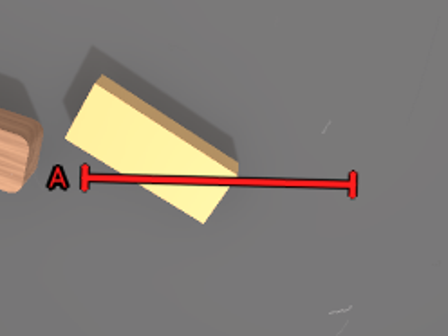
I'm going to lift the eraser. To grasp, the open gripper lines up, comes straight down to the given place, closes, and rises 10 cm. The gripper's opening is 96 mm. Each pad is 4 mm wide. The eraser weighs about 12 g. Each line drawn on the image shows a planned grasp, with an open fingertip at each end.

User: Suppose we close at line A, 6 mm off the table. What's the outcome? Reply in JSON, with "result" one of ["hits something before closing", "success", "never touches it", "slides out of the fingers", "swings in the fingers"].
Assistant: {"result": "slides out of the fingers"}
